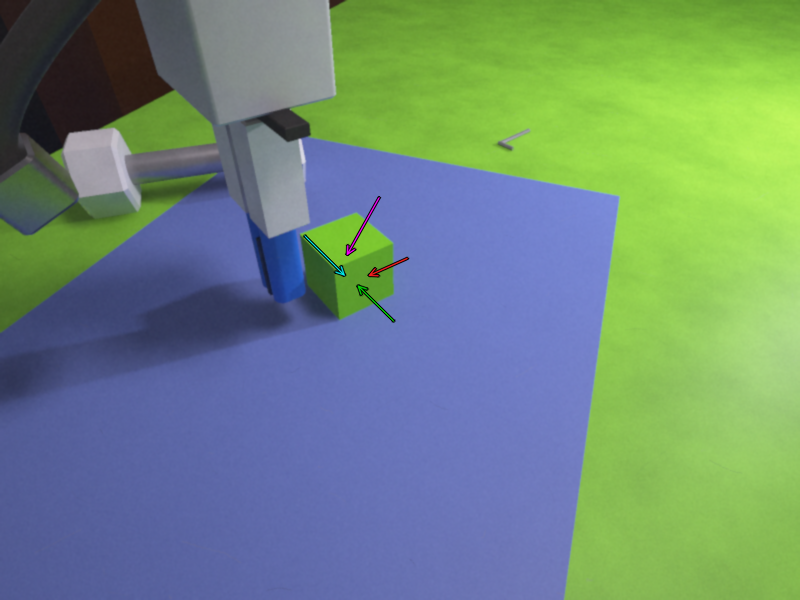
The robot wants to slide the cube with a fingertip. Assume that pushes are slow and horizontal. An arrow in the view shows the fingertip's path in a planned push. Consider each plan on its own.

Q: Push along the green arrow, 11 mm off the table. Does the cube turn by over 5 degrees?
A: No.

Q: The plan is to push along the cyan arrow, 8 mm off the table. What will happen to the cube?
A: It slides along with almost no turn.
